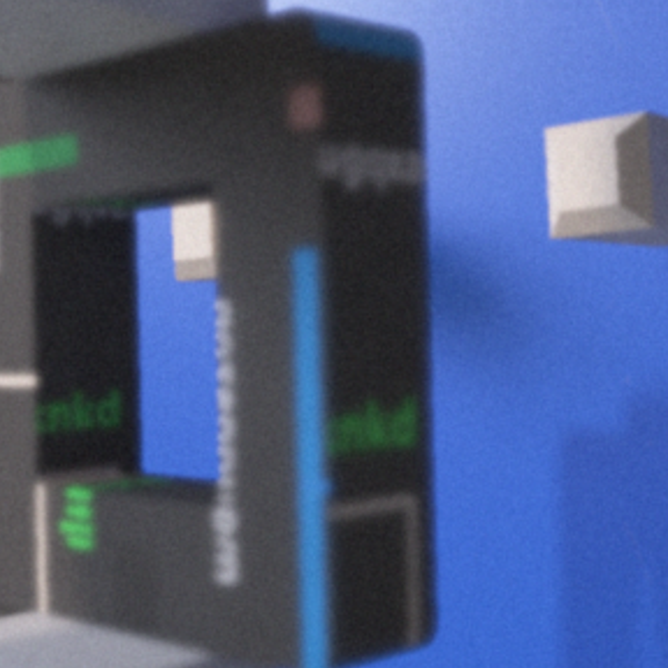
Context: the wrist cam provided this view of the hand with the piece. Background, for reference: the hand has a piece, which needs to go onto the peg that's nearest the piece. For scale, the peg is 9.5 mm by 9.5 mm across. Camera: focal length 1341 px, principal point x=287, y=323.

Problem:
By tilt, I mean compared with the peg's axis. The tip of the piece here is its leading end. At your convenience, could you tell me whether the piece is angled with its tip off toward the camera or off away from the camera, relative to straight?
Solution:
Toward
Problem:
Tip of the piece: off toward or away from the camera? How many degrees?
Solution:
Toward, 4°
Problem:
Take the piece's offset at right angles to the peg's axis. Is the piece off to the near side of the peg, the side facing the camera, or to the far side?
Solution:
far
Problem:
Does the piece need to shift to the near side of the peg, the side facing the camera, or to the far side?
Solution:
near
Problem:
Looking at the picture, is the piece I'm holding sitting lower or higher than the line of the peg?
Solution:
lower
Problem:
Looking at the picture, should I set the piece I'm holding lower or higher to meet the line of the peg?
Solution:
higher
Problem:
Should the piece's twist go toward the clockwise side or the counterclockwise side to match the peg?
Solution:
counterclockwise
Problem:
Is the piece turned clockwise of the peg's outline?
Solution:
Yes.
